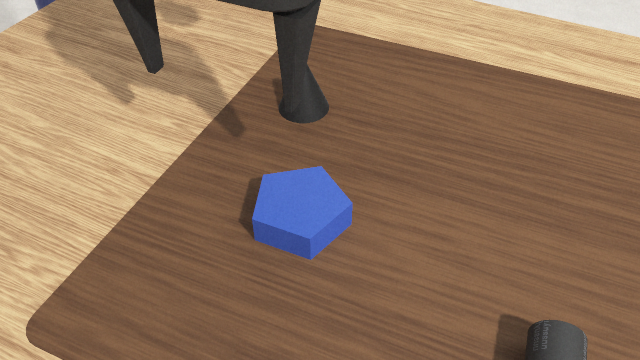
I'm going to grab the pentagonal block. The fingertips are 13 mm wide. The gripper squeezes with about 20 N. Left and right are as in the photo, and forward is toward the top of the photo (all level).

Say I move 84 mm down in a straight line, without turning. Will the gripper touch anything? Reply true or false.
true
